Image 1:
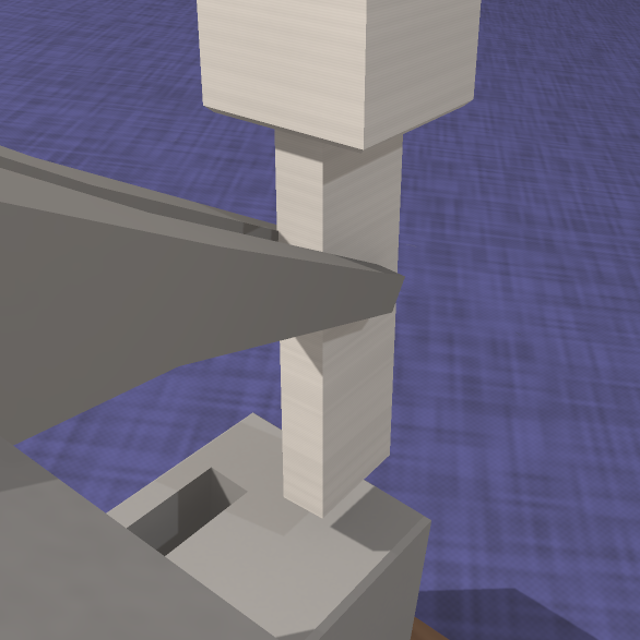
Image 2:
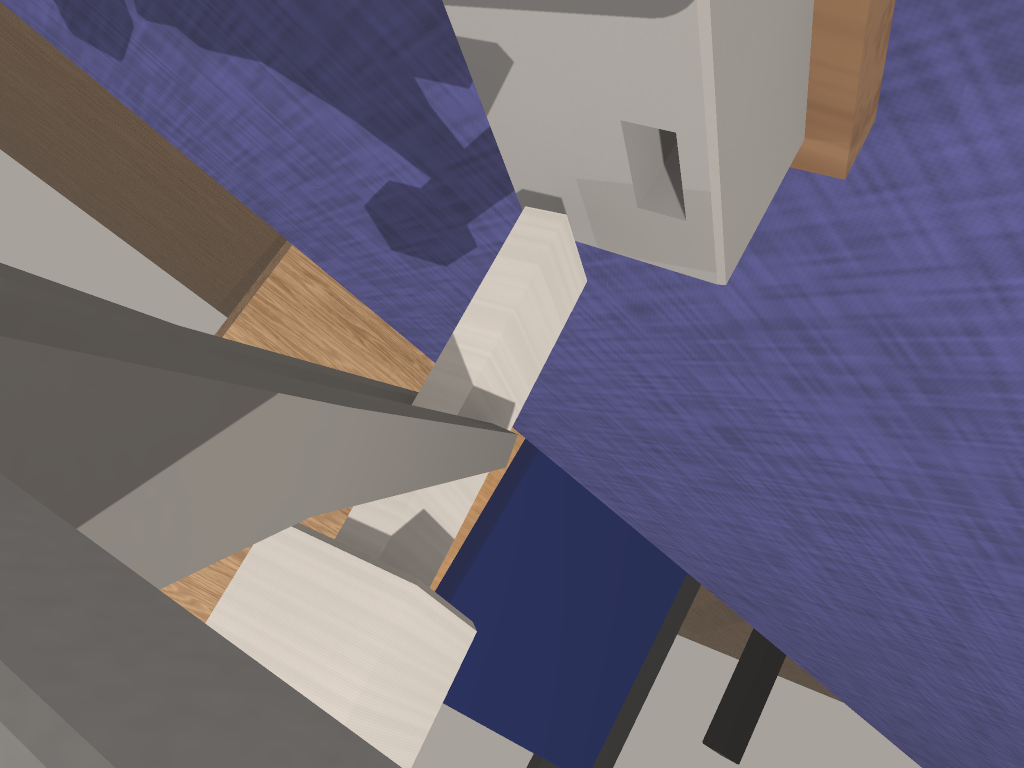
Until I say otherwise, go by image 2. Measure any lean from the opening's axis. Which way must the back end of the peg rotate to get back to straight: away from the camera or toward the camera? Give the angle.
Away from the camera, 3.2°
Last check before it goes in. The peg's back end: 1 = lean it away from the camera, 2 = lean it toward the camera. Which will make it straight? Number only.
1
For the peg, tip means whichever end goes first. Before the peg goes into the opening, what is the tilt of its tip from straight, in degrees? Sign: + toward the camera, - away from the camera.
-3.2°
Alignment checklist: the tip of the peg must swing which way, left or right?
right
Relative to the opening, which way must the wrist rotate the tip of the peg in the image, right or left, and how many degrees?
Right, 3.4 degrees
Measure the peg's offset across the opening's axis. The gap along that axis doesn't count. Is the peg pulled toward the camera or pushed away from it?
pushed
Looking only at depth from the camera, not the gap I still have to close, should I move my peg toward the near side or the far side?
Toward the near side.
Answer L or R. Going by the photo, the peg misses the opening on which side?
L
